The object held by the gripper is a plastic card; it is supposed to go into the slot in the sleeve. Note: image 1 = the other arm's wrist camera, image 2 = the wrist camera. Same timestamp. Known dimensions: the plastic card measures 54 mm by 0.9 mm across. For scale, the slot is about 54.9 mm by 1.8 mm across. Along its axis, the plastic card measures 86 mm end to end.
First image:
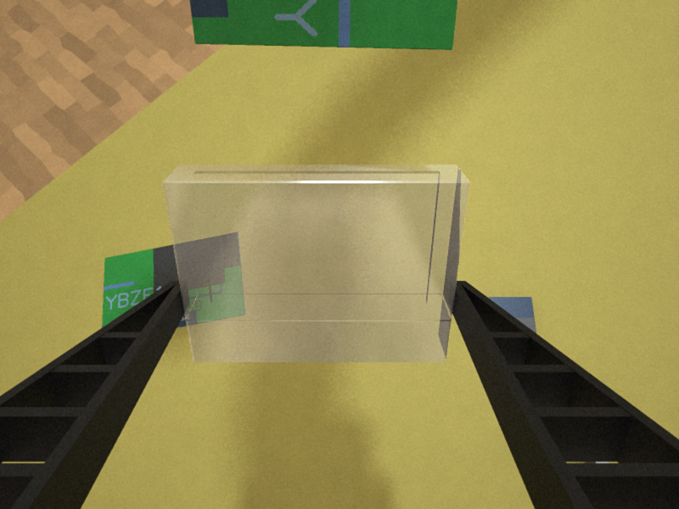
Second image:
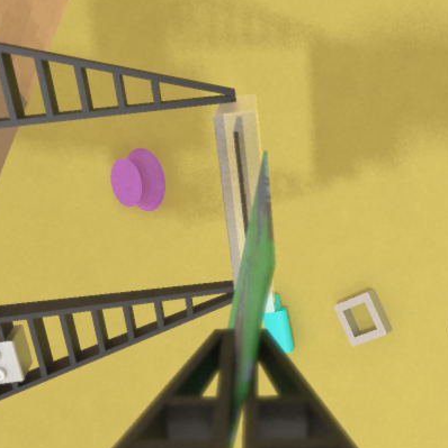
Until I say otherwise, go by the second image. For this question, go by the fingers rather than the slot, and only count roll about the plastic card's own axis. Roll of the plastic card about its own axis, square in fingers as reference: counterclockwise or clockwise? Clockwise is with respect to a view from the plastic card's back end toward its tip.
Clockwise
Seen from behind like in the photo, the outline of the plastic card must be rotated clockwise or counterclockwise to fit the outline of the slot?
counterclockwise
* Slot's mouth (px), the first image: [316, 172]
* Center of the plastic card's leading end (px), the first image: [314, 46]
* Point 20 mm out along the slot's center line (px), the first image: [315, 78]
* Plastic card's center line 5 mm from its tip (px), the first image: [314, 18]
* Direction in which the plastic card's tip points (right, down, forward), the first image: [0.00, 0.89, 0.45]
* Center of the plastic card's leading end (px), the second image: [245, 246]
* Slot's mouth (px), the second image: [246, 220]
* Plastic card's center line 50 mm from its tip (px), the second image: [241, 324]
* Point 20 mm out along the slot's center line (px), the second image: [244, 240]
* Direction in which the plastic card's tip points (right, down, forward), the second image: [-0.01, -0.40, 0.92]
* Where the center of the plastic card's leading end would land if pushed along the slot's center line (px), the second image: [246, 220]
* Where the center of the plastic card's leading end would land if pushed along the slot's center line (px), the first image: [316, 171]
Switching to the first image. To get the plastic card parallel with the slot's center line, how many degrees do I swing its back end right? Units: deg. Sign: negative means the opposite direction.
0
